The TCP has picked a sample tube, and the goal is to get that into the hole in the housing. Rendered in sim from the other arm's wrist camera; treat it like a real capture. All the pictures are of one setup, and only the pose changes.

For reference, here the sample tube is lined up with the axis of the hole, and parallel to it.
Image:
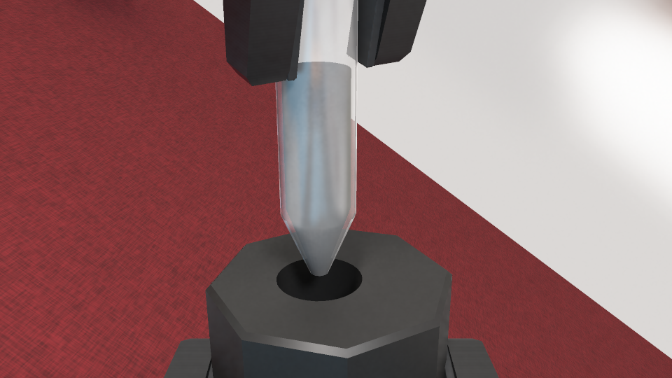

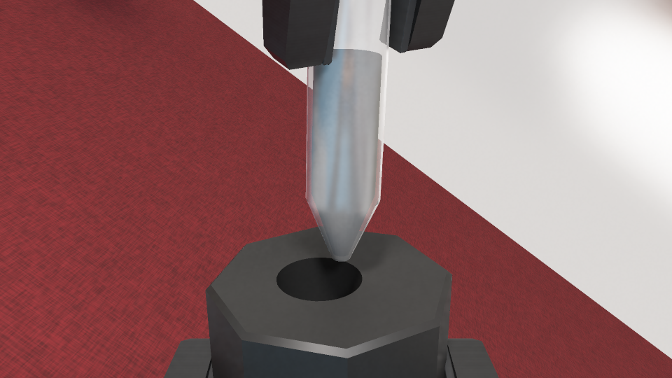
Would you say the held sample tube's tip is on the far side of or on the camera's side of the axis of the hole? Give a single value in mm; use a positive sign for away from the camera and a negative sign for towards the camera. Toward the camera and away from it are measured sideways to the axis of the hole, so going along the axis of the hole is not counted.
+2
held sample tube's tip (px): (340,257)
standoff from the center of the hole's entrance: 3 mm

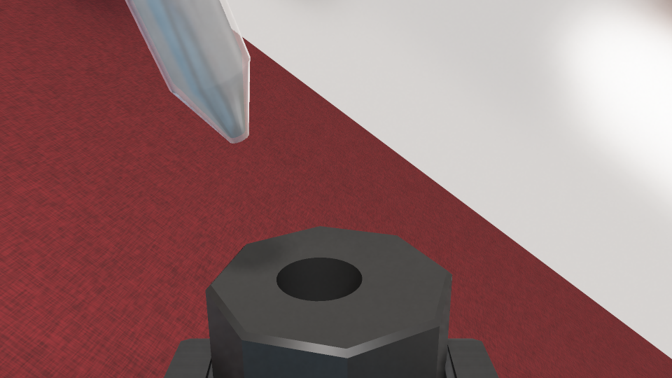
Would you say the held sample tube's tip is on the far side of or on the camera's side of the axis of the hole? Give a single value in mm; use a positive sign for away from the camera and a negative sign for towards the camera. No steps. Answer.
-3
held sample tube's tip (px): (239,137)
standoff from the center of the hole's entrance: 26 mm

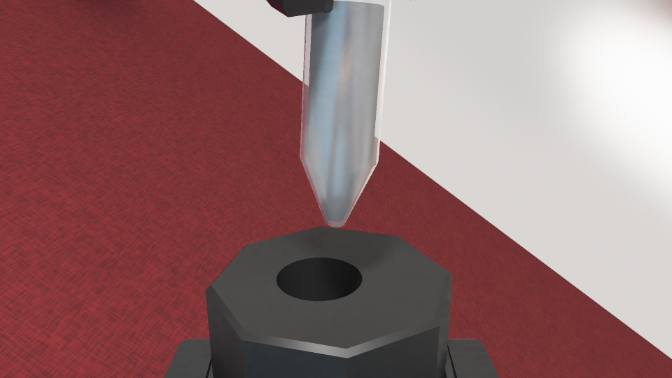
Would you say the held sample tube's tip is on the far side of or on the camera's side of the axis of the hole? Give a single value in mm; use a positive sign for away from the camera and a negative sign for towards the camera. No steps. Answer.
-1
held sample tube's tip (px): (335,223)
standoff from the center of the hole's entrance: 10 mm

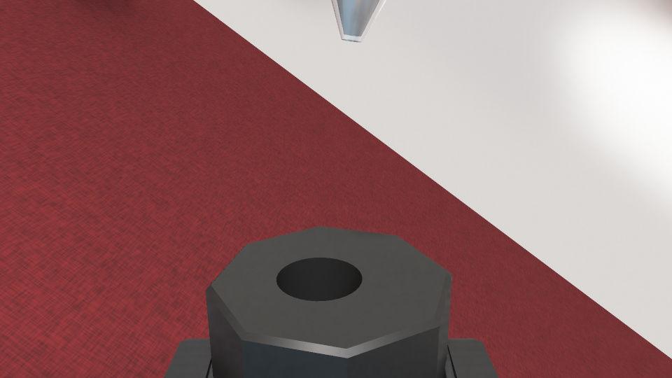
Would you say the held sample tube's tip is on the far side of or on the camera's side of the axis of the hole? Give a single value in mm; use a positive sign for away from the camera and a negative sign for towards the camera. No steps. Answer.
+1
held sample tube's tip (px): (351,40)
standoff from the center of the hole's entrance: 39 mm

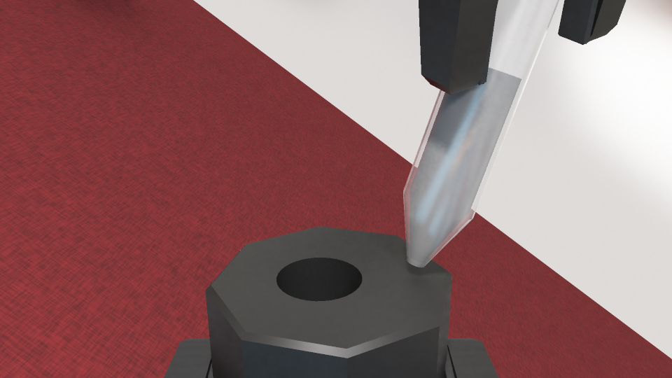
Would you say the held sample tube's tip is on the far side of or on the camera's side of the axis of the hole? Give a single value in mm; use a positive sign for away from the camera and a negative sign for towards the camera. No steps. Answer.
+2
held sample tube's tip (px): (415,263)
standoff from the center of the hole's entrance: 2 mm

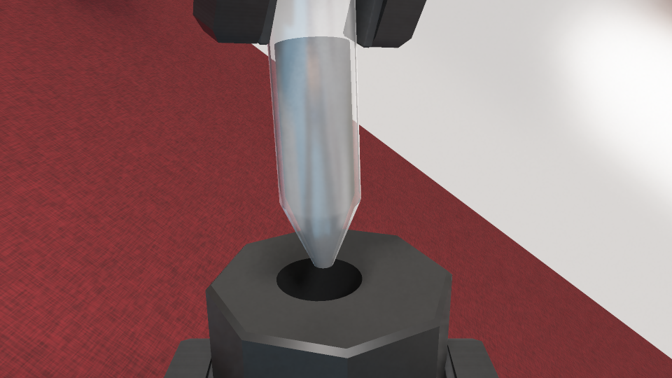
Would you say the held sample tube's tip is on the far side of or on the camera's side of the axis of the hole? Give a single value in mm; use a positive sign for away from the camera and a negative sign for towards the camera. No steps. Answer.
-6
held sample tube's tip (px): (323,263)
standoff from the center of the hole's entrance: 6 mm

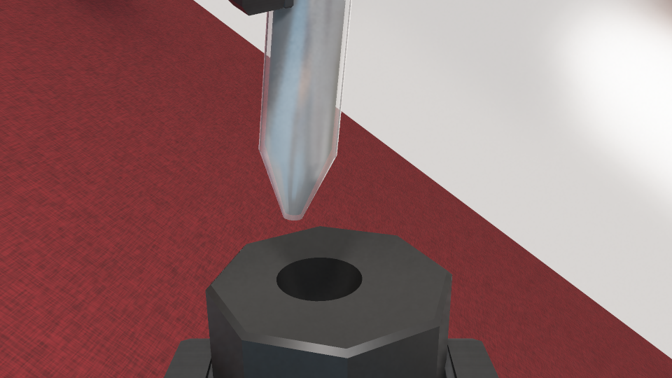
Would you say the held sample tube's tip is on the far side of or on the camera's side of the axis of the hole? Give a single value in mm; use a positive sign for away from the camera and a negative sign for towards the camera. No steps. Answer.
0
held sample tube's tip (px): (292,217)
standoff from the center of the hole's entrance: 11 mm
